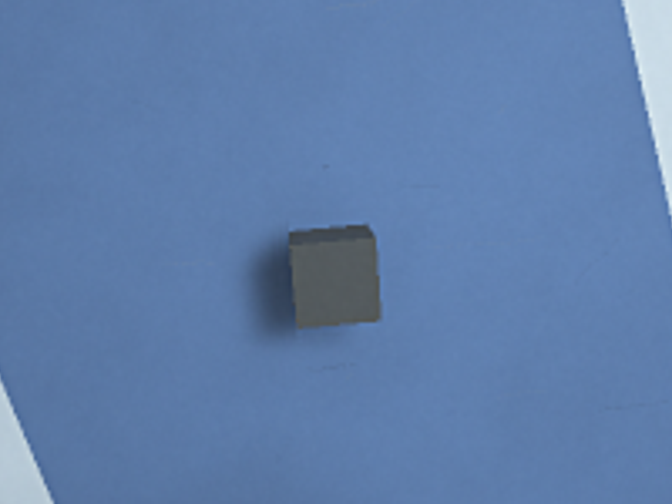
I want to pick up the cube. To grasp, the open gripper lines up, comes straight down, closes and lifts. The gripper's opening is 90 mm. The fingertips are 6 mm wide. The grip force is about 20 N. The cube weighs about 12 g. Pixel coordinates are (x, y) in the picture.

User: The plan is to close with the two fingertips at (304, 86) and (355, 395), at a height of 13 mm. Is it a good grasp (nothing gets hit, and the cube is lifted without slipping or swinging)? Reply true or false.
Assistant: true
